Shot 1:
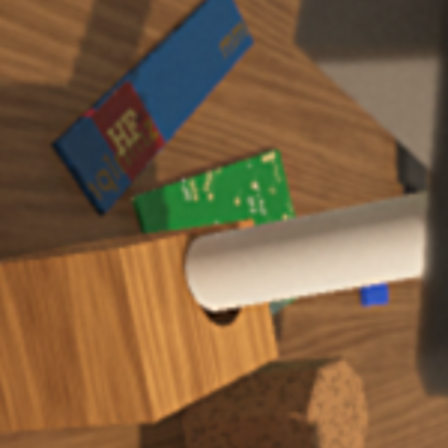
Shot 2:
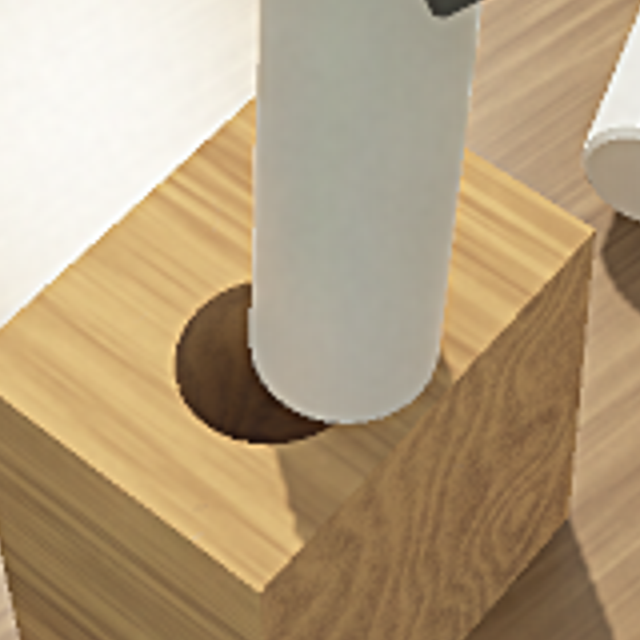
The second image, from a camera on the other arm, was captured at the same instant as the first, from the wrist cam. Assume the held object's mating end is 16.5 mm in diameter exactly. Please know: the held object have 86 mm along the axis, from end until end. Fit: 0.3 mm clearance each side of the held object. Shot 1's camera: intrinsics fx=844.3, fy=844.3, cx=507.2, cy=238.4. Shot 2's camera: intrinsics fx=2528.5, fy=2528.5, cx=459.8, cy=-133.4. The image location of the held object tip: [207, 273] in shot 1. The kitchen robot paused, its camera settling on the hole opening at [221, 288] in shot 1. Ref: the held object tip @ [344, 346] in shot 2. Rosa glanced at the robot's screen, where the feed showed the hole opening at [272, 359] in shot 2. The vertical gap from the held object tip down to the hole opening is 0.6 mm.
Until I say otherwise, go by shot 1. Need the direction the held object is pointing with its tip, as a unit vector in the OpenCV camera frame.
[-0.94, 0.17, 0.30]
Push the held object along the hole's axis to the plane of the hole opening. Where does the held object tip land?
[205, 273]
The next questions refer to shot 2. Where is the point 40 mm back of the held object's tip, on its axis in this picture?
[366, 56]
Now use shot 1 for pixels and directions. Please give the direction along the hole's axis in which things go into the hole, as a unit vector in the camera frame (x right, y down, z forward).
[-0.95, 0.11, 0.28]
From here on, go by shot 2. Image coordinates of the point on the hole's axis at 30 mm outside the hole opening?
[259, 144]
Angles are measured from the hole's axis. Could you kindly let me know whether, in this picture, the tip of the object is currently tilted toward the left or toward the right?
The tip is tilted toward the left.
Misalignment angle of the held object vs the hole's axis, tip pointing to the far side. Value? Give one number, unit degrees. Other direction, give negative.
1
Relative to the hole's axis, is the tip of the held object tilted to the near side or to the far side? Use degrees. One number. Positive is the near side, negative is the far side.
-1
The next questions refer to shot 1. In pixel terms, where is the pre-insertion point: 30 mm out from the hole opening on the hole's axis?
[340, 275]
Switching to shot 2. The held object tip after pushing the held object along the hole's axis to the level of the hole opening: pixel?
[344, 350]
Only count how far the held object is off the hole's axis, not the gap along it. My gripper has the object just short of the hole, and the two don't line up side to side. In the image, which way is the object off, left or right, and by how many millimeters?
Right, 6.3 mm
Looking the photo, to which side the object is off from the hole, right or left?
Right
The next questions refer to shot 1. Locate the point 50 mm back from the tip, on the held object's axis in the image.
[413, 235]
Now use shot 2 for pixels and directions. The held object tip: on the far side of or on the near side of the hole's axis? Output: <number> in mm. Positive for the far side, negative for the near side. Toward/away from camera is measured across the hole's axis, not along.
0.5
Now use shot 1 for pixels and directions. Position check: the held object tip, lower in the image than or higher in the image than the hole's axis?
Higher
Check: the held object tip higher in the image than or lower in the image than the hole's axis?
Higher
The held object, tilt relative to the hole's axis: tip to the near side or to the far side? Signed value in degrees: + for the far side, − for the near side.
2
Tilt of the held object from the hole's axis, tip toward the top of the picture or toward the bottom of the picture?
Down
